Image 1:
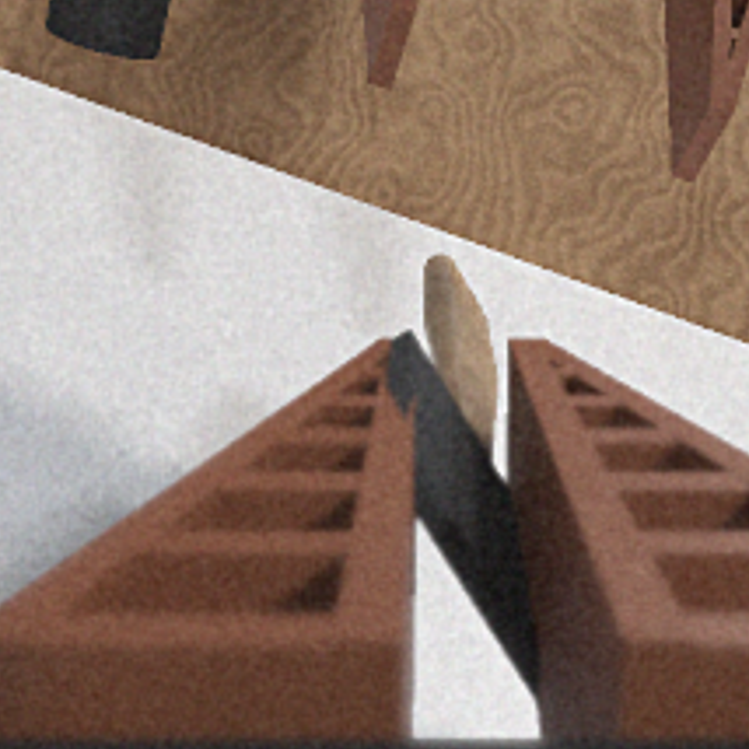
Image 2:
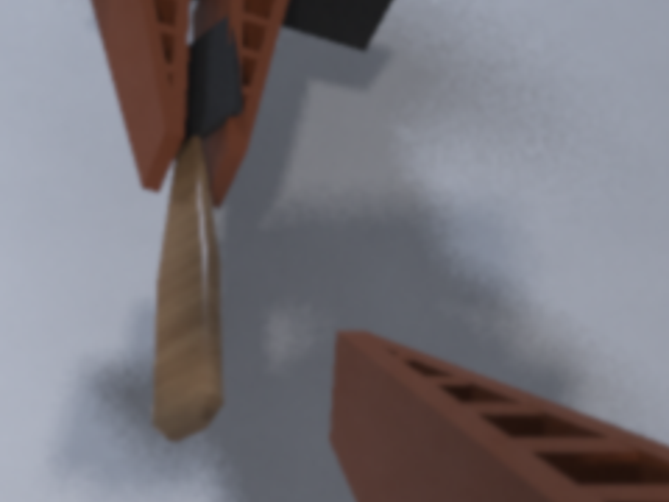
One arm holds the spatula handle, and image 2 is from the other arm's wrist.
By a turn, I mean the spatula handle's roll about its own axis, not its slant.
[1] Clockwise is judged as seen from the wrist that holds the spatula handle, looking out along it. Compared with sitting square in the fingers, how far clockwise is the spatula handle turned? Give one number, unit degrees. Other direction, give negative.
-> -31
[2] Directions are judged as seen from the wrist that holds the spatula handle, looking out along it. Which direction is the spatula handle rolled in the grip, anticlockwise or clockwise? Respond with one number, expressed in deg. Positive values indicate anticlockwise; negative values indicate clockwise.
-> 31
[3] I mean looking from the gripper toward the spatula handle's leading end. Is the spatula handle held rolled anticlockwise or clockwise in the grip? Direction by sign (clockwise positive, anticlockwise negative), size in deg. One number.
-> -31
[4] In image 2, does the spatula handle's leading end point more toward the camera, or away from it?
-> Toward
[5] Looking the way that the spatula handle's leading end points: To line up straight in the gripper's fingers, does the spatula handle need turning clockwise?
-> Yes
